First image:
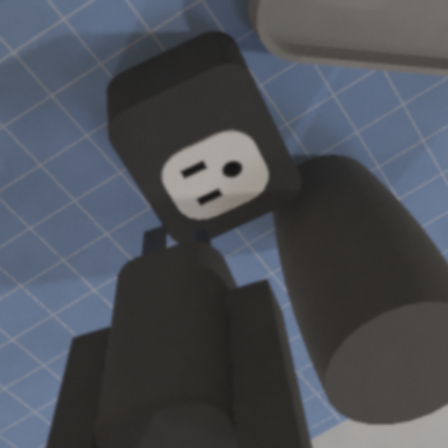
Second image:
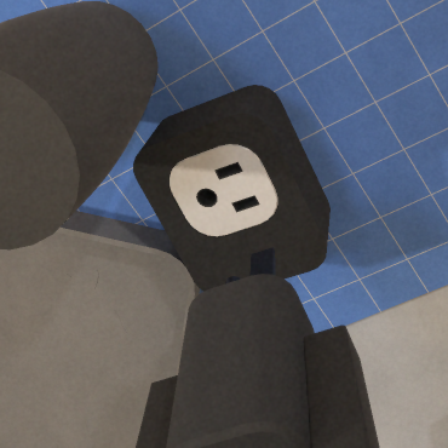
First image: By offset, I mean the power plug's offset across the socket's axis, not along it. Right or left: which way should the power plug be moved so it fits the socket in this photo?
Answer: right
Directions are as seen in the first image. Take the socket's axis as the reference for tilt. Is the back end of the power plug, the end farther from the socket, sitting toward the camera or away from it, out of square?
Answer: Toward the camera
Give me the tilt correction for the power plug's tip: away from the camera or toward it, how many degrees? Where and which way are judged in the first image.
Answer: Toward the camera, 3°
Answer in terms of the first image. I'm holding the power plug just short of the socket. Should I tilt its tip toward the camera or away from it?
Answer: Toward the camera.
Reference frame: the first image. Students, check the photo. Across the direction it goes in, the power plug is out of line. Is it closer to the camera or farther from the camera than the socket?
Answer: Closer
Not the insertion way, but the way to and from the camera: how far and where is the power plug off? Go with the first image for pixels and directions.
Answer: 8 mm too close to the camera
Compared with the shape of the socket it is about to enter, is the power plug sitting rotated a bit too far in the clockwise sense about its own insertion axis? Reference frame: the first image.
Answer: Yes
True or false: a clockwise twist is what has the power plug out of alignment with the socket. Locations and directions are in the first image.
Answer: True
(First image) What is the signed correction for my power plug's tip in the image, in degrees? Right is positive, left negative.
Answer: -7°
